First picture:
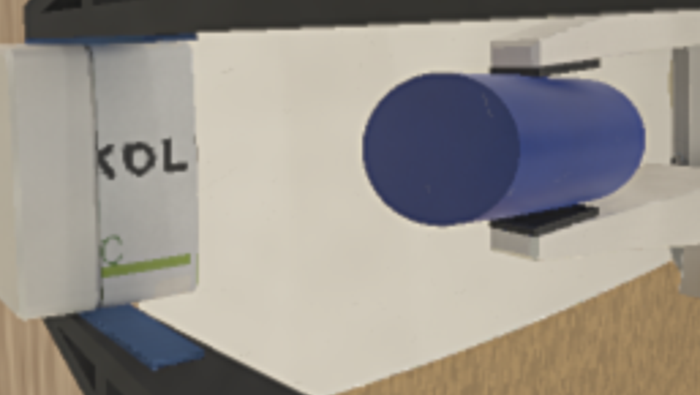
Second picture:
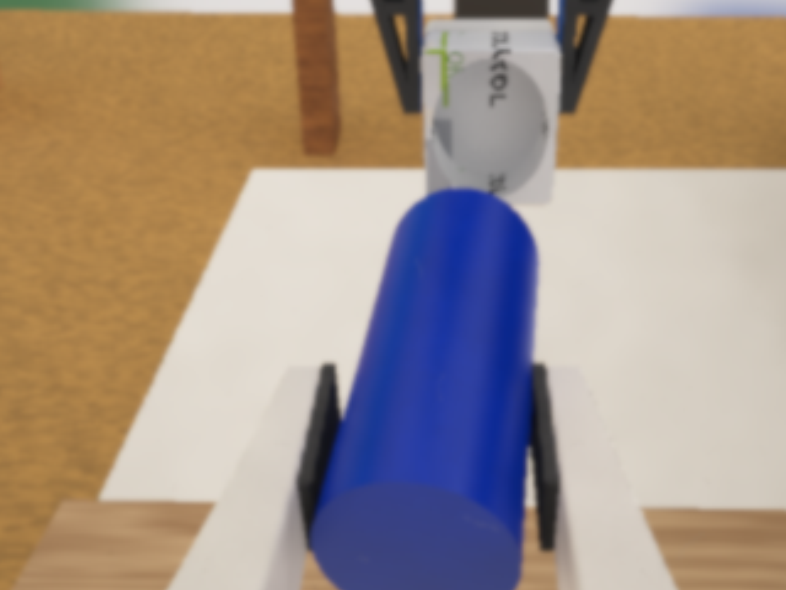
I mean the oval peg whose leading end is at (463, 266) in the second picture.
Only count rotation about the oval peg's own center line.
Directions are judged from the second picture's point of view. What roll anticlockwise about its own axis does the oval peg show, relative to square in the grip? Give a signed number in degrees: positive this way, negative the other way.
-3
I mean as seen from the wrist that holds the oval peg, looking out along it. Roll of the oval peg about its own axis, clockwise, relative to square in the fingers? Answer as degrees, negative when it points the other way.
3
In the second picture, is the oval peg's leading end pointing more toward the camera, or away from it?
Away
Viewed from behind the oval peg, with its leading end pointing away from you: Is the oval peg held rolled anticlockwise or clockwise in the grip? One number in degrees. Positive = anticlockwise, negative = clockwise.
-3
